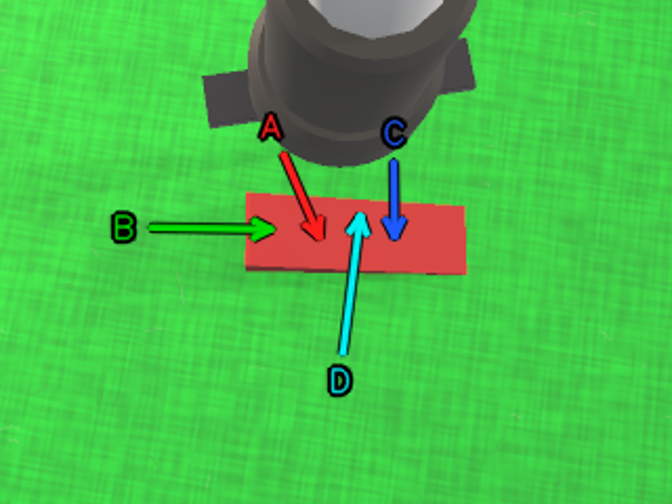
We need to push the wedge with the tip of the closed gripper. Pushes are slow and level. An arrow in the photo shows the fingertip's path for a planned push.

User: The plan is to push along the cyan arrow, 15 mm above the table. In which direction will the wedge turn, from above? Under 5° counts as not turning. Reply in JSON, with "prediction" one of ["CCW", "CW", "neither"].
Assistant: {"prediction": "CCW"}

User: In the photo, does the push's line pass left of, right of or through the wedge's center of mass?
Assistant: Right of it

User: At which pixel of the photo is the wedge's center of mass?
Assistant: [326, 235]

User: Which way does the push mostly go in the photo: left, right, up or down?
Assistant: up
